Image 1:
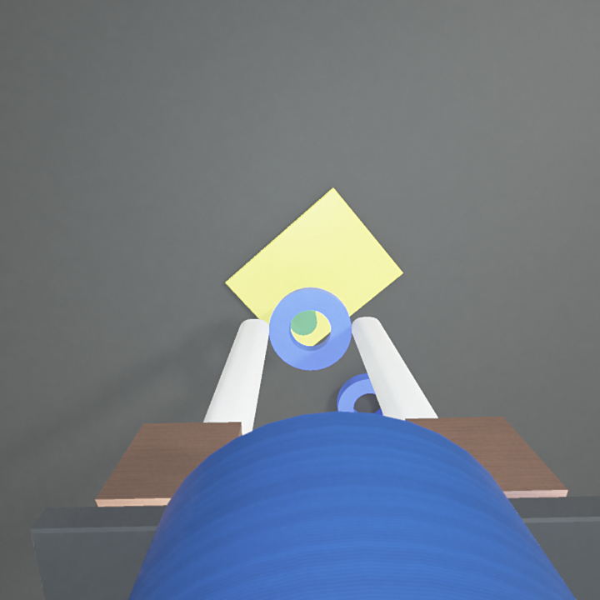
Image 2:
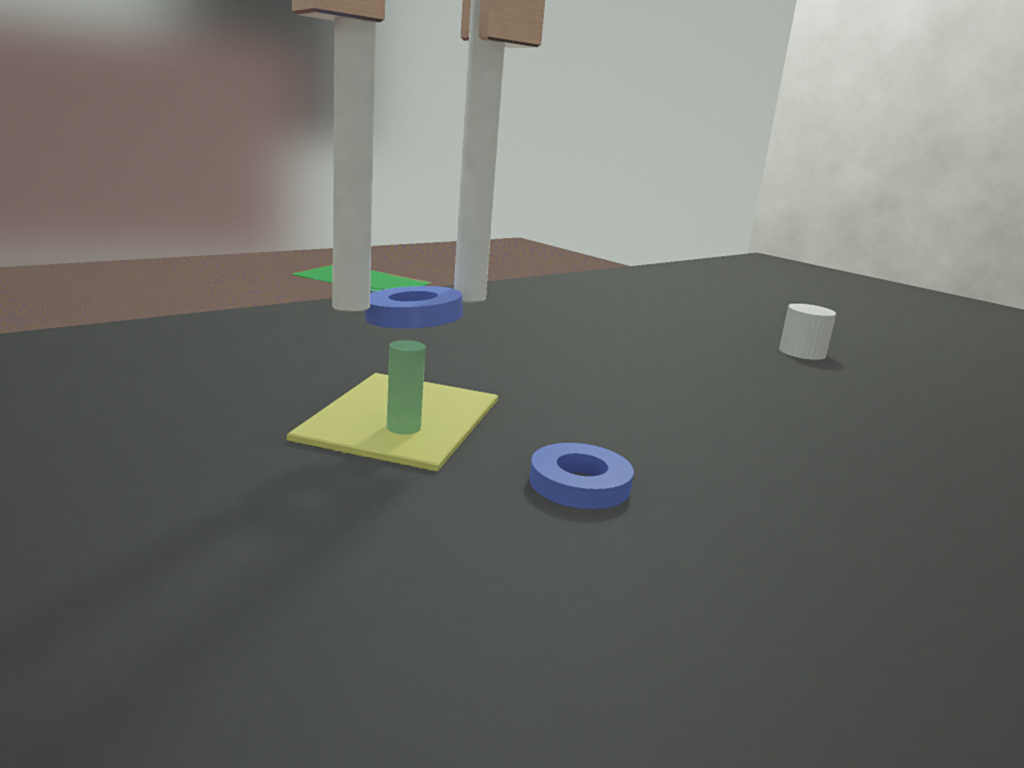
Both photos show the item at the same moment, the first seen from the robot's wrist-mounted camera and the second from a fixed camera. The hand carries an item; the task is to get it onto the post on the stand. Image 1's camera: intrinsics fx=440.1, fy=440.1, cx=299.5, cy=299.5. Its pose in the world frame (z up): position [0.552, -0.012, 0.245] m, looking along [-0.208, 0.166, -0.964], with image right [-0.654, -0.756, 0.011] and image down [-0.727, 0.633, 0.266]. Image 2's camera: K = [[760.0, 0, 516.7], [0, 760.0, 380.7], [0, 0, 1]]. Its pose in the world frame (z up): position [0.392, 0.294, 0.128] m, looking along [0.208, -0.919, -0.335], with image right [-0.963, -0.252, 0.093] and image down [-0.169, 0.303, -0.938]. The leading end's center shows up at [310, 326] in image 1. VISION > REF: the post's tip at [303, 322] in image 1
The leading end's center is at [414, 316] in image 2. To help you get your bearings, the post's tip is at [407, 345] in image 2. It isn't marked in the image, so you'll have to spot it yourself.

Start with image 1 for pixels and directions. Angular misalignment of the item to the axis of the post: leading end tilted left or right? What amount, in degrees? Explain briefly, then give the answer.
Leading end at [310, 326]
10 mm back along its center line: [309, 331]
If it were straight, that would be at [311, 333]
The difference has a component of 1.7 px left
At about 2.23 px/mm, that's 1.7 / 2.23 = 0.8 mm
Its back end leans asin(0.8 / 10) = 5° that way, so its leading end points right
So: 5° right
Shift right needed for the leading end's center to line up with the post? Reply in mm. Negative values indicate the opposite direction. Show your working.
Leading end at [310, 326], post at [303, 322]
Gap along the axis ≈ 10.9 mm
Pushed straight on, it lands at [310, 319]
Its miss has a component of 6.9 px right
Scale that way ≈ 2.02 px/mm
Offset = 6.9 / 2.02 = 3.4 mm
So: -3.4
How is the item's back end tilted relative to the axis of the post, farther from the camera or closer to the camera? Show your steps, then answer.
If it were straight, the item would be seen about 19° from end-on
It's seen about 14° from end-on
Its back end leans 19 - 14 = 5° closer to the camera, so its leading end points farther from the camera
So: Closer
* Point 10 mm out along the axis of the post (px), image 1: [303, 329]
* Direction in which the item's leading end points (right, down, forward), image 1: [0.07, -0.19, 0.98]
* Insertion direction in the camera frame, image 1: [-0.01, -0.27, 0.96]
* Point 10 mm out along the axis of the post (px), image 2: [408, 320]
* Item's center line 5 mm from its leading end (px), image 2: [413, 304]
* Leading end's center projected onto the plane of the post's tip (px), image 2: [413, 343]
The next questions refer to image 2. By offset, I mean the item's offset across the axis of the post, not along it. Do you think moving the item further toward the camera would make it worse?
No
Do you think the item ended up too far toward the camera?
No
